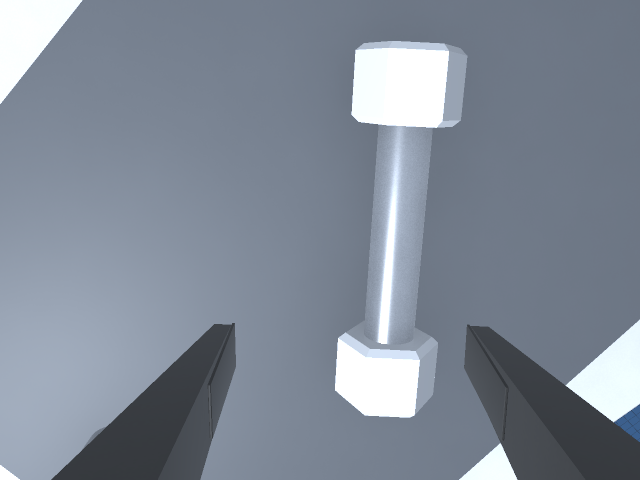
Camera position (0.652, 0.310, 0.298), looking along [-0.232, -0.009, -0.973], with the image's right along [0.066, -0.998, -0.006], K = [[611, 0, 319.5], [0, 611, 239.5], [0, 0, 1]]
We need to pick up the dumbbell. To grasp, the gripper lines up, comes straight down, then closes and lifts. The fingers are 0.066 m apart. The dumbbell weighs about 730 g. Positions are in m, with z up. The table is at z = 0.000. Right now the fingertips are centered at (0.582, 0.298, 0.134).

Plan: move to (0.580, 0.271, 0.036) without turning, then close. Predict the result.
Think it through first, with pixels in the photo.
Open fingertips: (326, 264) and (475, 265)
Their height above the table: 0.036 m
Way in: clear.
Between the pads: nothing. They close 0.003 m short of it.
Answer: The fingers miss it, and close on air.
